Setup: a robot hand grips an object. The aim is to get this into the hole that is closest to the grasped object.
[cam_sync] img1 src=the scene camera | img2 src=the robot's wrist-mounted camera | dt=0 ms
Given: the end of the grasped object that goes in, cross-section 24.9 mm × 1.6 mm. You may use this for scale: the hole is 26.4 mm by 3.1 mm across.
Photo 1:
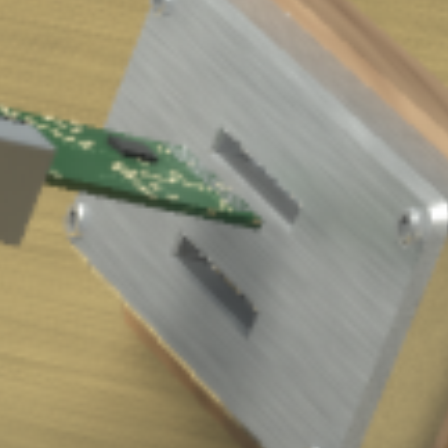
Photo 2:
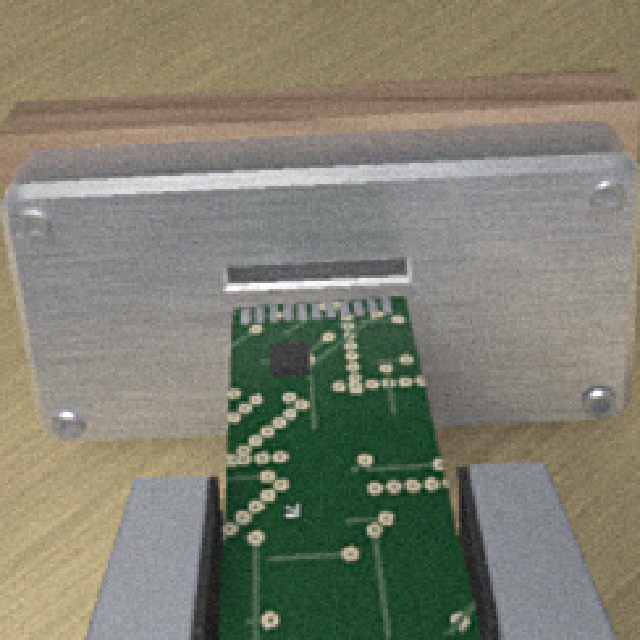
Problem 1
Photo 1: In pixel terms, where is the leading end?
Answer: [222, 188]

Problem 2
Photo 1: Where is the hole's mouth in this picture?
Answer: [254, 178]

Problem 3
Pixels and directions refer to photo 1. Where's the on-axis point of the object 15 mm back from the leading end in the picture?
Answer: [129, 168]

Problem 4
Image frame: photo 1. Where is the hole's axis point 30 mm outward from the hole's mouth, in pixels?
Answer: [63, 131]

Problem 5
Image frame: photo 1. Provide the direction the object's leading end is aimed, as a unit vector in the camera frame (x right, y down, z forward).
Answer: [0.71, 0.11, 0.69]

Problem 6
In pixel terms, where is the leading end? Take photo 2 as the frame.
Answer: [318, 305]

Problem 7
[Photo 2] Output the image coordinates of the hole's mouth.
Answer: [316, 274]

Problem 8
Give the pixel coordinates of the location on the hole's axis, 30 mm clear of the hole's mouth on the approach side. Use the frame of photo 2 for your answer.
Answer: [320, 418]

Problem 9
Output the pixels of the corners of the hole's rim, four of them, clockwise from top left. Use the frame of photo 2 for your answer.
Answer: [226, 269], [406, 260], [407, 278], [228, 287]

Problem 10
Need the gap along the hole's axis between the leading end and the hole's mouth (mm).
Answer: 4

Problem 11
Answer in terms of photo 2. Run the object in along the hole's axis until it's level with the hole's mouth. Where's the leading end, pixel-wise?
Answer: [318, 288]

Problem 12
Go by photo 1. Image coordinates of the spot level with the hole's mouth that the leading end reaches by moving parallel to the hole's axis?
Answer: [248, 195]

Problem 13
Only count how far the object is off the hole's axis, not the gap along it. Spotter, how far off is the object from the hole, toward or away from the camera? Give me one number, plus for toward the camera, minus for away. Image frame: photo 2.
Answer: -3 mm

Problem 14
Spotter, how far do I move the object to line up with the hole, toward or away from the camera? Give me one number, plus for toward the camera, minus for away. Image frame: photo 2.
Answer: +3 mm

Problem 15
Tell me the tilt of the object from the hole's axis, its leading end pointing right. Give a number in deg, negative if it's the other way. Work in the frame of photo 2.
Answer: -2

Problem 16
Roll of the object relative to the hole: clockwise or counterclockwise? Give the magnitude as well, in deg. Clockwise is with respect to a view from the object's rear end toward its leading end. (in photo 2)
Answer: 0°
